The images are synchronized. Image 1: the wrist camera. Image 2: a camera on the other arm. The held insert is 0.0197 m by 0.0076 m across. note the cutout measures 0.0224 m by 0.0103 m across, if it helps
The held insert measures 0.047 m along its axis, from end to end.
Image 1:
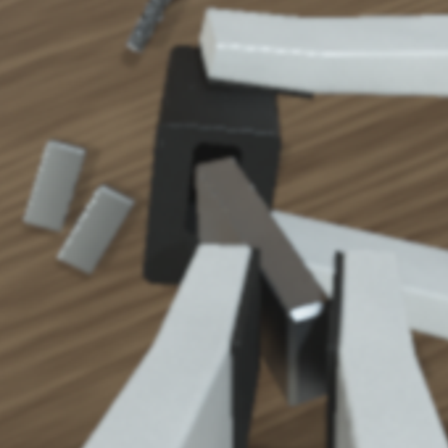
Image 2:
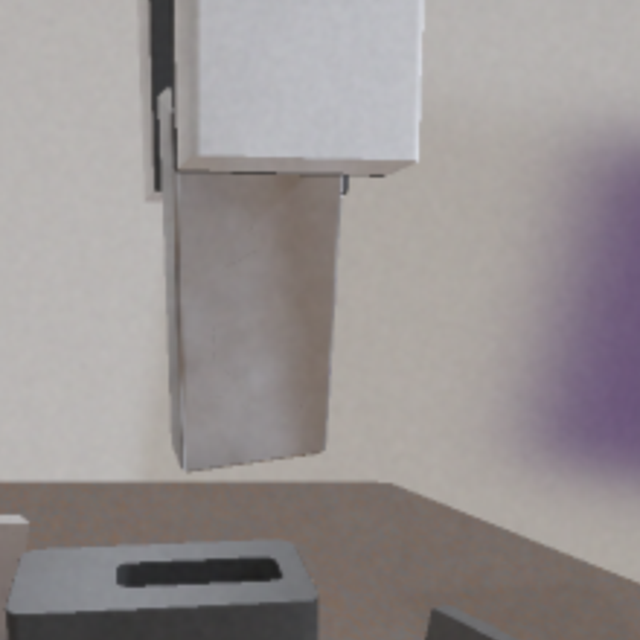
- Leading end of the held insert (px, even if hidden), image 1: [215, 201]
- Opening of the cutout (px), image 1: [213, 190]
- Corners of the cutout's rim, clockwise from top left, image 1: [193, 141], [243, 146], [231, 237], [183, 233]
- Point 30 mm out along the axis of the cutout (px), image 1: [209, 271]
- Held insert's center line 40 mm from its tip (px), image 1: [295, 331]
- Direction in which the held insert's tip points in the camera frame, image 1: [-0.45, -0.43, 0.78]
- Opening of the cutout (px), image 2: [198, 571]
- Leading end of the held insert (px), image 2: [248, 451]
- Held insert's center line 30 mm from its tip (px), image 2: [251, 237]
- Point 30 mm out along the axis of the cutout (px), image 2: [193, 352]
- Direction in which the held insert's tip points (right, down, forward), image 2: [0.00, 0.82, 0.58]
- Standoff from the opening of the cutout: 16.6 mm
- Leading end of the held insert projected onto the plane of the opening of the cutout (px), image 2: [249, 569]
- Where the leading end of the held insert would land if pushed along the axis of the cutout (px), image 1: [217, 161]

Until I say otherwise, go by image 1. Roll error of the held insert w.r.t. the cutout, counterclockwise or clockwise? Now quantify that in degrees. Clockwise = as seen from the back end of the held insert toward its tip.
Counterclockwise, 9°

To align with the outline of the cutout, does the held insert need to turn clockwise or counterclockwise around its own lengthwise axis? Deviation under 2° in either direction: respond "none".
Clockwise

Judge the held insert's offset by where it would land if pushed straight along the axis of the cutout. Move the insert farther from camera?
Yes

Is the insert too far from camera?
No

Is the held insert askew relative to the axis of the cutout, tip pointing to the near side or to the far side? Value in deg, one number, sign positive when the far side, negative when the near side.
-3

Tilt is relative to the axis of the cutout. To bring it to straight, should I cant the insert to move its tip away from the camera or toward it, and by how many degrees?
Tip away from the camera, 3°
